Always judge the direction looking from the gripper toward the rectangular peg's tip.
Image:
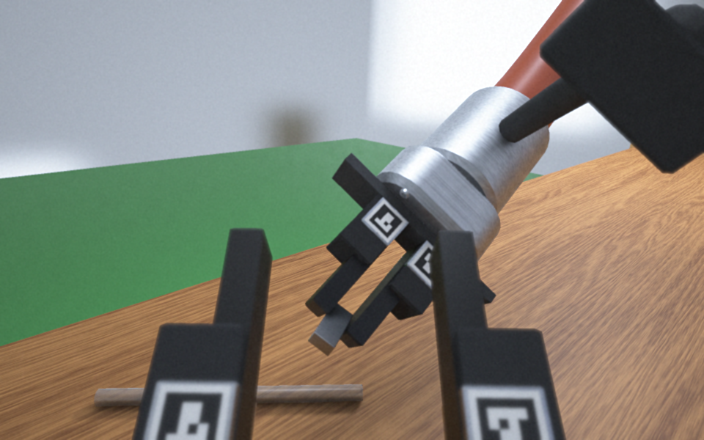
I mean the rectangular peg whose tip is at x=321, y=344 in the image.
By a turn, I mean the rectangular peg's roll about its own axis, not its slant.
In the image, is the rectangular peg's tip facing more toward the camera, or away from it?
Toward

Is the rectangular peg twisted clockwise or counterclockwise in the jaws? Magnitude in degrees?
Clockwise, 9°
